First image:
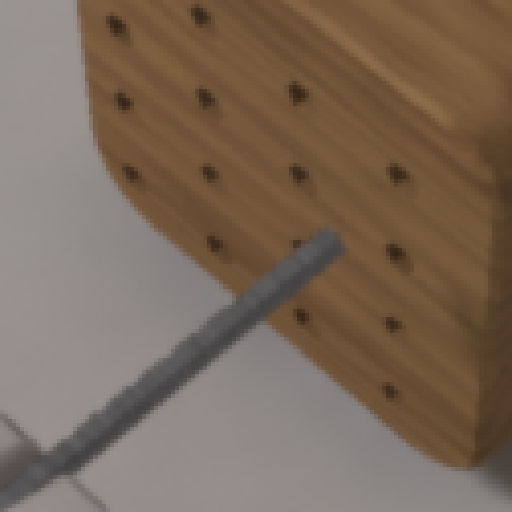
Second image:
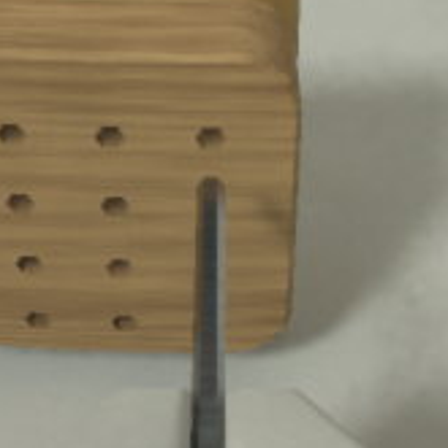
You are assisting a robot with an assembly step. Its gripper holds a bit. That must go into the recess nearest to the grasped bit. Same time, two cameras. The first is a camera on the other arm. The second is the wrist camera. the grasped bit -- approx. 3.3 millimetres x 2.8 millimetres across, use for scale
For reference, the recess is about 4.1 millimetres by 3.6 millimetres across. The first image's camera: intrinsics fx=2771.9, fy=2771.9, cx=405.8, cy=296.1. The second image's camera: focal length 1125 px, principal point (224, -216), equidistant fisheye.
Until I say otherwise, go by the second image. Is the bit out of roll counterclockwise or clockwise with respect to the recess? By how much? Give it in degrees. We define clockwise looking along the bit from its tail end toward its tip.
Unclear from this view: somewhere between 26.0° clockwise and 7.0° counterclockwise. I'd look again from closer, or from another side.
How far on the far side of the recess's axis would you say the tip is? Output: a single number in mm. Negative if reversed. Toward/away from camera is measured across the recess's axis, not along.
+0.1
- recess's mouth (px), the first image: (403, 181)
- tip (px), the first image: (334, 239)
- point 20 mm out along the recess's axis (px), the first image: (238, 316)
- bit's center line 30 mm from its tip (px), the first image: (76, 451)
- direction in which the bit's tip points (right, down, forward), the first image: [0.70, -0.59, 0.41]
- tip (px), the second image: (211, 184)
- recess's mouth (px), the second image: (211, 139)
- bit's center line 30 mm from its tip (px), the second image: (208, 379)
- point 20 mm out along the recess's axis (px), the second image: (209, 250)
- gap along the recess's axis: 8.5 mm
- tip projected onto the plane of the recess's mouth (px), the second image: (211, 139)
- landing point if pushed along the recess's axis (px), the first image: (403, 183)
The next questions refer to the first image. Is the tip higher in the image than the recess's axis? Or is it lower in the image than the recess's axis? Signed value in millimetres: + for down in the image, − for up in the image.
+0.1
